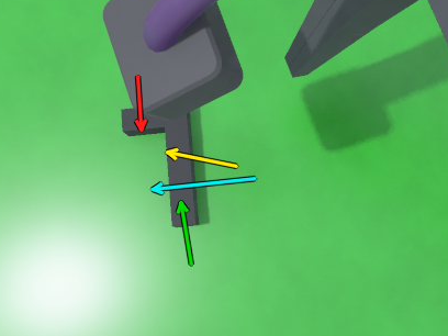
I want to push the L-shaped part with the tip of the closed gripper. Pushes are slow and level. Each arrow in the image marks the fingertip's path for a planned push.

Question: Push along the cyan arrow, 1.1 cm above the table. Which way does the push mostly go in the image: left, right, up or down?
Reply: left

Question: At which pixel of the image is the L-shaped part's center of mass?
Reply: [171, 153]

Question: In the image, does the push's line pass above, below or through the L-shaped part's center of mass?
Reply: Below it

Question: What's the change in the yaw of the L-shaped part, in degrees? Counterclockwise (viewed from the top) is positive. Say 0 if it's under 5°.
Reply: -37
